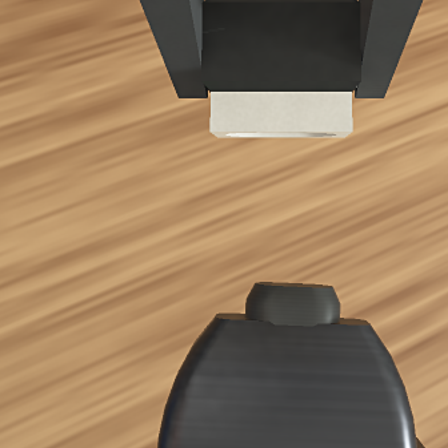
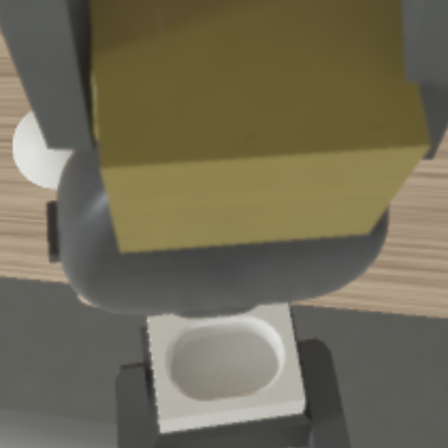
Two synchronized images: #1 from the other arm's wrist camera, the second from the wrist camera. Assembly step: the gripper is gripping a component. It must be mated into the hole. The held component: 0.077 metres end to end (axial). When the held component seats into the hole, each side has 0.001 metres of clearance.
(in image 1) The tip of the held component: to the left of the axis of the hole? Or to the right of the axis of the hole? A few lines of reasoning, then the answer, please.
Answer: Tip at (294, 284), hole at (281, 134)
Gap along the axis ≈ 26.5 mm
Pushed straight in, it lands at (293, 135)
Its miss has a component of 12.4 px right
Scale that way ≈ 5.51 px/mm
Offset = 12.4 / 5.51 = 2.3 mm
=> Right

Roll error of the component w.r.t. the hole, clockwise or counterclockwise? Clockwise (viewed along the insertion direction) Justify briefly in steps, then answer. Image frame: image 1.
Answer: Across its tip, its midline runs from (255, 283) to (332, 286)
Matched to the hole, that would run from (255, 282) to (332, 286)
So it's rolled about 2° clockwise
=> Clockwise

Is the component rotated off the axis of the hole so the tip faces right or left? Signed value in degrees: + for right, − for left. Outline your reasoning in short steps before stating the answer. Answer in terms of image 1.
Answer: Tip at (294, 284)
20 mm back along its center line: (288, 403)
If it were straight, that would be at (294, 402)
The difference has a component of 5.4 px left
At about 5.76 px/mm, that's 5.4 / 5.76 = 0.9 mm
Its tail end leans asin(0.9 / 20) = 3° that way, so its tip points right
=> 3

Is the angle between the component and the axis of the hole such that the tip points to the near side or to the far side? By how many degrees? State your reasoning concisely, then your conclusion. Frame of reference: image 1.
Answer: If it were straight, the component would be seen about 96° from end-on
It's seen about 94° from end-on
Its tail end leans 96 - 94 = 2° to the near side, so its tip points to the far side
=> 2° to the far side

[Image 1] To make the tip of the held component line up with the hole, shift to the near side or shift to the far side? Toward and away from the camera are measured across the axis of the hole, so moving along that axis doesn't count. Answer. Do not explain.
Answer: Near side

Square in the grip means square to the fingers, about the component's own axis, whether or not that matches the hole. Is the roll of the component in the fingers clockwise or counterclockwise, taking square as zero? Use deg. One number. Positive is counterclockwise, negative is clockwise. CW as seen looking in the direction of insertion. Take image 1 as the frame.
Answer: 8

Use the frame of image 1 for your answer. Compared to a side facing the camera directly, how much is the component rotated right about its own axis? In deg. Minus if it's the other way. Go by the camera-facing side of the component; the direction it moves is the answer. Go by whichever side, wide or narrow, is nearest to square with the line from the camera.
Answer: 3

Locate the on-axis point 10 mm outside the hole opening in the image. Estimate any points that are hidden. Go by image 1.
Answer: (281, 190)

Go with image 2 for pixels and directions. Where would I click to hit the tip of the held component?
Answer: (210, 290)

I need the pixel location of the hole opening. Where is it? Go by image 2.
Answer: (225, 357)

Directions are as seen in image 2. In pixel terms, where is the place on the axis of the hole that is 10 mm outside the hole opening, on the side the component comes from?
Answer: (225, 336)

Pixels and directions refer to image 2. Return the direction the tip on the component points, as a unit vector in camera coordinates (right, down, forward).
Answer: [-0.07, 0.52, 0.85]

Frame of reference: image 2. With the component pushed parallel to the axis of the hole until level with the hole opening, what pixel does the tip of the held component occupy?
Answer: (210, 351)
